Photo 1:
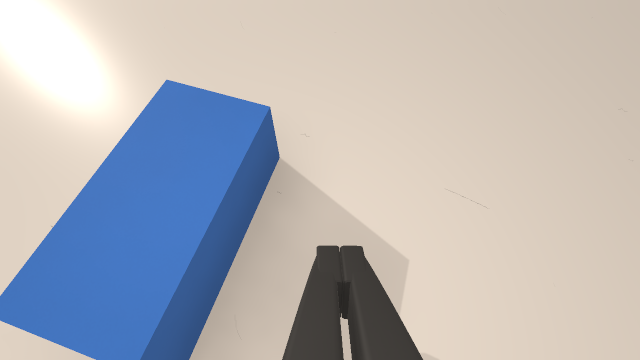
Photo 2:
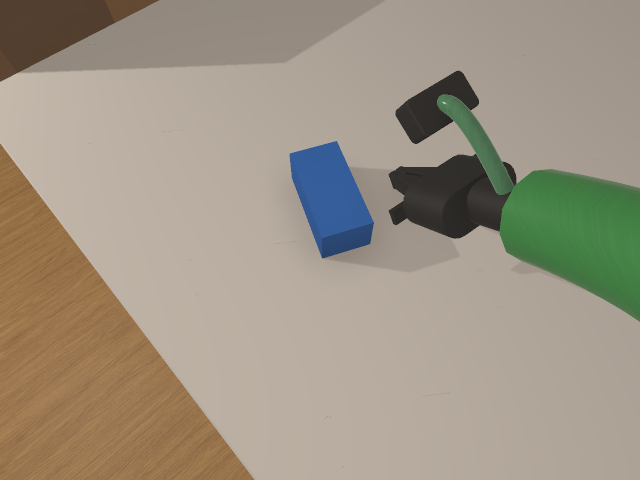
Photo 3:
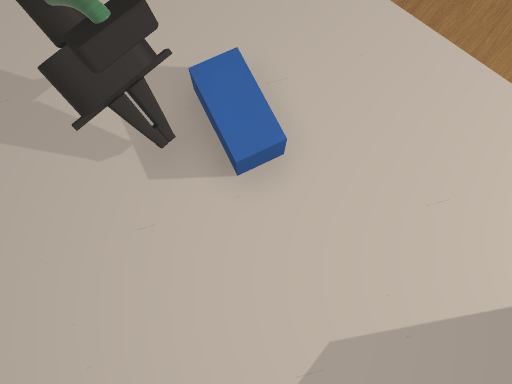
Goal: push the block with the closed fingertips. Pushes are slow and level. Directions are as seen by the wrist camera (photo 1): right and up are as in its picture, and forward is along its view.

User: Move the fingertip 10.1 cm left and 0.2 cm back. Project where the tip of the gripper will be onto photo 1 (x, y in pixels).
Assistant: (91, 264)

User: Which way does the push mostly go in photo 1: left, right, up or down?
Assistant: left

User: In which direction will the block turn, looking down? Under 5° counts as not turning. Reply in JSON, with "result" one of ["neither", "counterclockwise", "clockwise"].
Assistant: {"result": "clockwise"}
